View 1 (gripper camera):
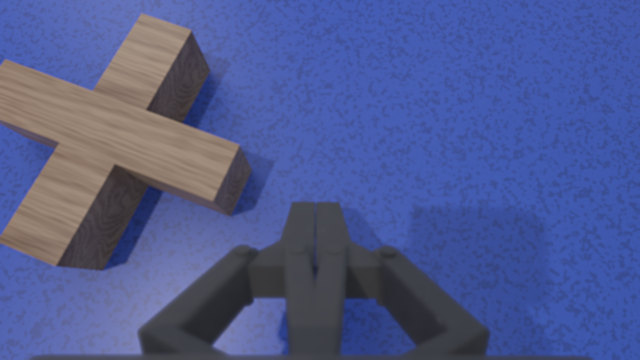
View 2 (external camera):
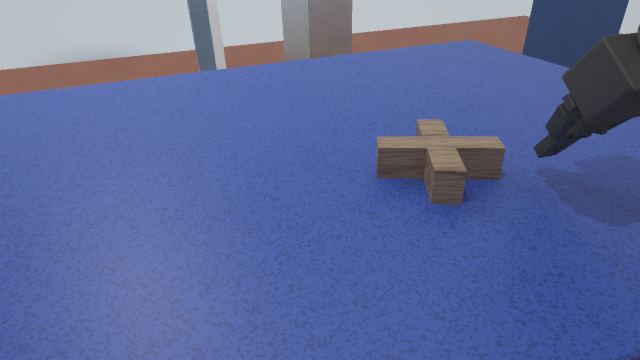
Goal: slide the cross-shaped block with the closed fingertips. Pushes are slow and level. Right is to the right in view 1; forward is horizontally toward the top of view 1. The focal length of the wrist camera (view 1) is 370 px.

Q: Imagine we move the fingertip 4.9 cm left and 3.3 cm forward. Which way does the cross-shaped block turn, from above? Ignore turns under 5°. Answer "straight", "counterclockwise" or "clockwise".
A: counterclockwise

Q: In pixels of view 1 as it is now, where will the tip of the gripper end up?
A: (195, 133)

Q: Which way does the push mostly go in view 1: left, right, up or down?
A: left

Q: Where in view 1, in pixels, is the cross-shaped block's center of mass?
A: (122, 141)

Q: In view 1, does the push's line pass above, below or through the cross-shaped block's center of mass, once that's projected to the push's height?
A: Above it

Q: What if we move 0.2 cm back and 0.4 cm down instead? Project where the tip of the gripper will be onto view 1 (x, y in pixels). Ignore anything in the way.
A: (315, 221)

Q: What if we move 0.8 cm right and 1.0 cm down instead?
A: (334, 219)

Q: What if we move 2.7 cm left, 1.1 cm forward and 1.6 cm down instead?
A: (254, 196)
